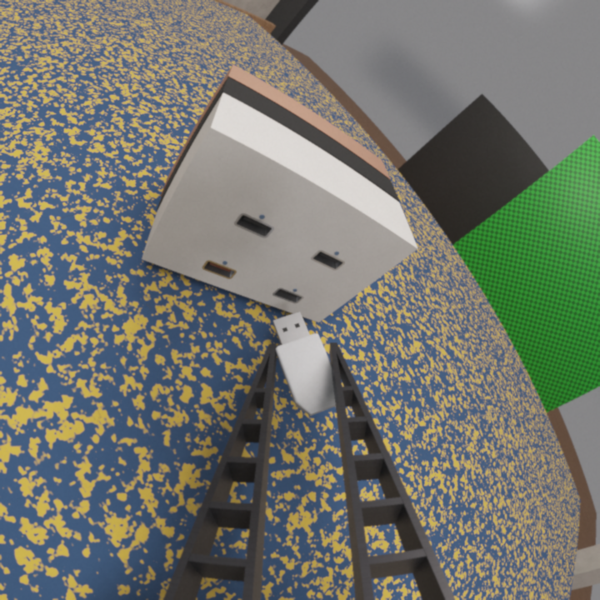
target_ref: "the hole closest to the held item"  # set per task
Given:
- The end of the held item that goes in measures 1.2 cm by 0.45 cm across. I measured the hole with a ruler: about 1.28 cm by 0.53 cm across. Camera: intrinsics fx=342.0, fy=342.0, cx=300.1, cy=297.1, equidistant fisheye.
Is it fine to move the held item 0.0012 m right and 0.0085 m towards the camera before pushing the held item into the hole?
Not yet. That move goes the wrong way. Tilt the held item's back end 17° left and 9° towards the camera, pivoting on its tip. Twist it 38° clockwise, as seen from its back end. Move the held item 0.0012 m right and 0.0085 m away from the camera. Then slide it straight in.
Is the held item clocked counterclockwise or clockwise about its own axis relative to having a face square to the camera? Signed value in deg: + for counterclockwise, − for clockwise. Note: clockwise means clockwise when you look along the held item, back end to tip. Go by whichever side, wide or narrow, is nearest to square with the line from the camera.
-7
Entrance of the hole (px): [288, 295]
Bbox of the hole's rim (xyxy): [273, 288, 302, 302]
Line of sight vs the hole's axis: 54°
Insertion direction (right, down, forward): [-0.07, -0.81, 0.59]
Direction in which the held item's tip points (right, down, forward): [-0.35, -0.83, 0.42]
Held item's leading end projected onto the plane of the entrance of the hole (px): [284, 284]
